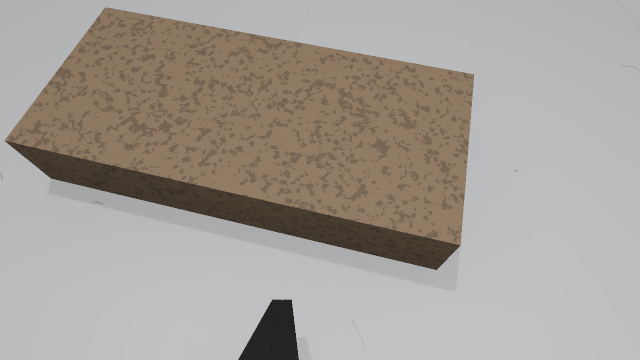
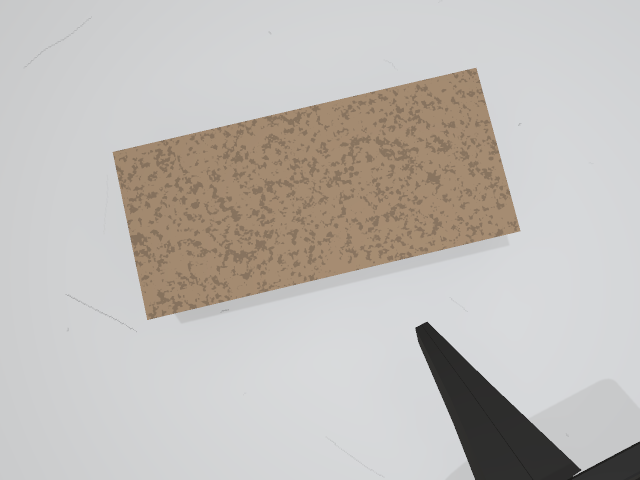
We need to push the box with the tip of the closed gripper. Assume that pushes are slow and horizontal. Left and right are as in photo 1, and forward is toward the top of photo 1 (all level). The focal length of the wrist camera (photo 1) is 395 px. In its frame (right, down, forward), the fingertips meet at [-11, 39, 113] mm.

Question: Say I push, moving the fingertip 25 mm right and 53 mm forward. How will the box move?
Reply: It slides, and turns counterclockwise by about 20° (seen from above).

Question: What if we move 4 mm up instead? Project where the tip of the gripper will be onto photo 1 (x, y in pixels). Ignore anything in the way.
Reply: [281, 314]

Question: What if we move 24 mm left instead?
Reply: [200, 317]
